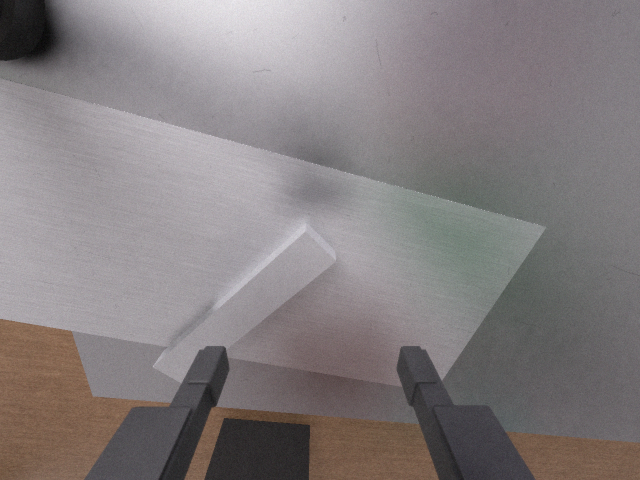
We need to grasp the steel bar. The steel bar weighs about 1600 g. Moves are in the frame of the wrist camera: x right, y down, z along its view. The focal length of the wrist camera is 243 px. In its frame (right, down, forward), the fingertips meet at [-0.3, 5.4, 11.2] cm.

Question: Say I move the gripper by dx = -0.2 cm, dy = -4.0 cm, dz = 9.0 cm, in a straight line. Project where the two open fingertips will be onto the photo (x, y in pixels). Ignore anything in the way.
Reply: [267, 256] and [361, 257]

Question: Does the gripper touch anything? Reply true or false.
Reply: false

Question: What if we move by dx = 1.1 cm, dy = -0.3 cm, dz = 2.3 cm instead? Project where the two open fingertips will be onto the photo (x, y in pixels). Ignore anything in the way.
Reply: [263, 332] and [403, 332]

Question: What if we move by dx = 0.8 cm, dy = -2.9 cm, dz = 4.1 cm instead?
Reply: [265, 279] and [389, 279]

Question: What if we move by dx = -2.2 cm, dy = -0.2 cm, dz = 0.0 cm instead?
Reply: [179, 354] and [350, 354]

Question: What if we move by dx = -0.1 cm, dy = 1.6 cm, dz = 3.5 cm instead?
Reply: [248, 356] and [377, 356]
